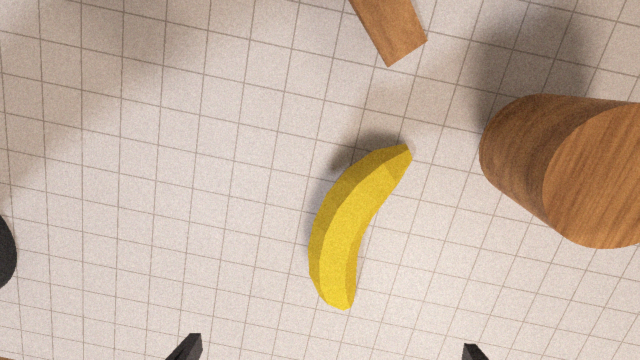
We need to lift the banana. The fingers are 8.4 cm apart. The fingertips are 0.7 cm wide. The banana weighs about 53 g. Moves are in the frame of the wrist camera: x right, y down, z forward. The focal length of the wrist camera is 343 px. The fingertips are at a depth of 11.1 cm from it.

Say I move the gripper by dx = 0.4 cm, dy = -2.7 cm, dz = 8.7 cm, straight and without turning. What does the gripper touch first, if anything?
Nothing

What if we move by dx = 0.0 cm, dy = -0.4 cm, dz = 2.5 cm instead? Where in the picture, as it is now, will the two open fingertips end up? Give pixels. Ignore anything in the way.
(222, 303) and (435, 310)

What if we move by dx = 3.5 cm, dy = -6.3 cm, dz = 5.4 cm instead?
(312, 158) and (489, 161)

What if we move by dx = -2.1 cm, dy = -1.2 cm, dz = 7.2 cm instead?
(209, 255) and (366, 259)
